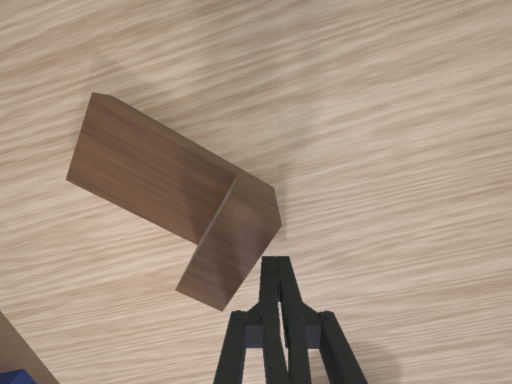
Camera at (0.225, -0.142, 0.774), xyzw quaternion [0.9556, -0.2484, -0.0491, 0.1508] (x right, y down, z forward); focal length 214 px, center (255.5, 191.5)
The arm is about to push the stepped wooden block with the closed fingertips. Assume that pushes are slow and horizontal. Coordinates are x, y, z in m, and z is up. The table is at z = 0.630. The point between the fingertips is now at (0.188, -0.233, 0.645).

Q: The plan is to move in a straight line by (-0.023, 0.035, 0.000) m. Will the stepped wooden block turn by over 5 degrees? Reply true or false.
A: true

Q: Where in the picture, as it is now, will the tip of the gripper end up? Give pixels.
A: (222, 241)

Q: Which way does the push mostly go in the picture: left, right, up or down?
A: left

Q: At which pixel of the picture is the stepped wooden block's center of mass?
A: (193, 201)
